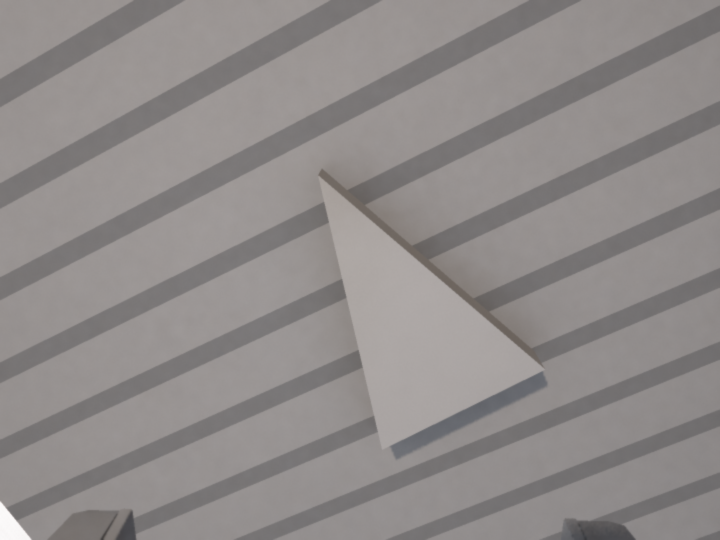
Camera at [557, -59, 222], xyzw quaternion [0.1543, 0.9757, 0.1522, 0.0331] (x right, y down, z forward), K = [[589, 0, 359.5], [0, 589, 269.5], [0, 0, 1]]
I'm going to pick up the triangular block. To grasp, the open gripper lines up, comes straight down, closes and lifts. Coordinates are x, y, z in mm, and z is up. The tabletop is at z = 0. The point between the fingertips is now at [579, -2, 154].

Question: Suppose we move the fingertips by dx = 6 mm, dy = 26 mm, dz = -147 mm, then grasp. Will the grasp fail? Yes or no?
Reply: Yes

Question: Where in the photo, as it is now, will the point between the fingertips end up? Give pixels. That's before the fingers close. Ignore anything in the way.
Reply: [367, 314]

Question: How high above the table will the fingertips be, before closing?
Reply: 7 mm
